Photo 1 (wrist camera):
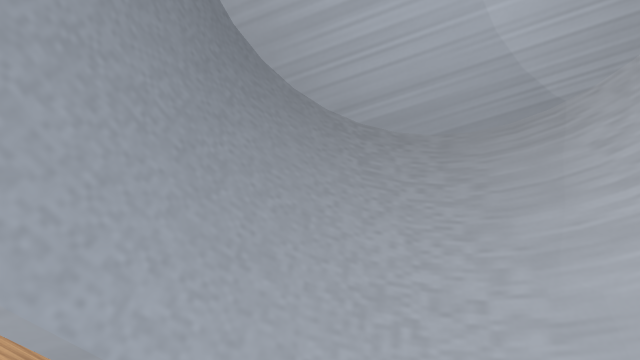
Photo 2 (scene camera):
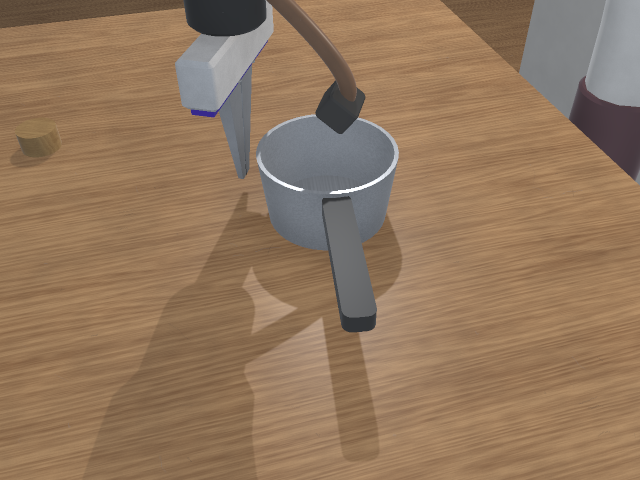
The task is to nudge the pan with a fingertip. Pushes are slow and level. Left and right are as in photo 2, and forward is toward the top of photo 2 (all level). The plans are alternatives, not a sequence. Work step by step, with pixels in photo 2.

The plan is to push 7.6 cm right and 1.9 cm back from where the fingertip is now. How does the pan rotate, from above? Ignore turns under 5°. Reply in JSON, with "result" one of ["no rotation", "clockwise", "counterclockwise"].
Center of mass: (328, 193)
Path: (244, 174) to (328, 186)
Looking along the push, its line passes 2.3 cm left of the center of mass.
Pushing on the left turns it clockwise.
Answer: {"result": "clockwise"}

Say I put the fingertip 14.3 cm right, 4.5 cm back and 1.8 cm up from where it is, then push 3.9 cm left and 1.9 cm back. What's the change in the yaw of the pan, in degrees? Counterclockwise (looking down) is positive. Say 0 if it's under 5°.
Center of mass: (328, 193)
Path: (409, 188) to (363, 202)
Looking along the push, its line passes 3.2 cm left of the center of mass.
Pushing on the left turns it clockwise.
Answer: -13

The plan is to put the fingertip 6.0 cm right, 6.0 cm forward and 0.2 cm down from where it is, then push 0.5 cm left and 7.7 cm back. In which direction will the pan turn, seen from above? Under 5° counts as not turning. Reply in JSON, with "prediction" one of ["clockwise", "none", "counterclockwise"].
Center of mass: (328, 193)
Path: (311, 140) to (305, 187)
Looking along the push, its line passes 2.2 cm right of the center of mass.
Pushing on the right turns it counterclockwise.
Answer: {"prediction": "counterclockwise"}

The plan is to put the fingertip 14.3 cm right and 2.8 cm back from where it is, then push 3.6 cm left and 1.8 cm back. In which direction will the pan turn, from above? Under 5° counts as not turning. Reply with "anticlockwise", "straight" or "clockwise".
Center of mass: (328, 193)
Path: (405, 192) to (364, 205)
Looking along the push, its line passes 1.7 cm left of the center of mass.
Pushing on the left turns it clockwise.
Answer: clockwise

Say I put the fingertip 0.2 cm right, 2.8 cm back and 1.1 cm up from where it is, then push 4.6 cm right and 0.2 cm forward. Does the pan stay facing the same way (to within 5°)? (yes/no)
Center of mass: (328, 193)
Path: (242, 183) to (295, 182)
Looking along the push, its line passes 1.7 cm left of the center of mass.
Pushing on the left turns it clockwise.
Answer: no
